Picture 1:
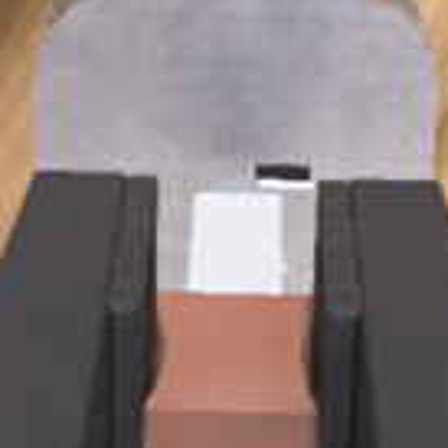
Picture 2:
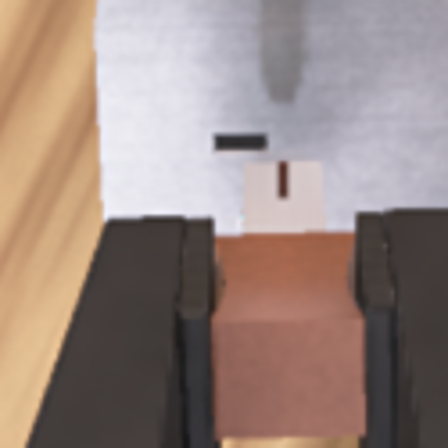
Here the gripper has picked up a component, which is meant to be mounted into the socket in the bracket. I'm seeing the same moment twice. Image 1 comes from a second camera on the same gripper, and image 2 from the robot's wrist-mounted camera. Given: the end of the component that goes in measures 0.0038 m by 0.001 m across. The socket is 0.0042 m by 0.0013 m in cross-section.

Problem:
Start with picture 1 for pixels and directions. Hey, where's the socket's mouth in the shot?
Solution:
[282, 174]
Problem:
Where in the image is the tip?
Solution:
[237, 180]
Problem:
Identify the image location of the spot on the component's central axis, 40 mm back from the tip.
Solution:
[231, 427]
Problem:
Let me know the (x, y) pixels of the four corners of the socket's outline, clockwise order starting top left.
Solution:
[255, 165], [310, 167], [310, 184], [254, 182]
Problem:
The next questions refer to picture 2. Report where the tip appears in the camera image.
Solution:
[282, 154]
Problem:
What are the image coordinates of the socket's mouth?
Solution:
[240, 142]
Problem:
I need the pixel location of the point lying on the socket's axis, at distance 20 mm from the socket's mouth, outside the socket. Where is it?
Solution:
[237, 222]
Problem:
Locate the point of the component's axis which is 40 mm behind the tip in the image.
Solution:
[287, 344]
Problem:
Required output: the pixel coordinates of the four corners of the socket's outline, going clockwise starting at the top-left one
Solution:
[214, 135], [265, 134], [266, 150], [214, 151]
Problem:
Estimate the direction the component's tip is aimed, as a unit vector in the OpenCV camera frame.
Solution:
[-0.02, -0.26, 0.97]
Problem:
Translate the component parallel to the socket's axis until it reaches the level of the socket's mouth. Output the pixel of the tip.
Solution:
[282, 145]
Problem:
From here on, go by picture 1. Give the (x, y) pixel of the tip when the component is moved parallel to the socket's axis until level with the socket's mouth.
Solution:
[238, 169]
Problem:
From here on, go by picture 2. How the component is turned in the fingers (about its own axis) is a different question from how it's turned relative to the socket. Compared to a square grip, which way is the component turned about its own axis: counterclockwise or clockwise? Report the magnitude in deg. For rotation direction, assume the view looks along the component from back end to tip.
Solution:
0 degrees
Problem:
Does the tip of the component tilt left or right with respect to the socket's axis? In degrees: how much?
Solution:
0 degrees
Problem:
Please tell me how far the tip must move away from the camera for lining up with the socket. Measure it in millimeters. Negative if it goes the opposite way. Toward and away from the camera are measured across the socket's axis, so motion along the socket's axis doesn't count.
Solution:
0
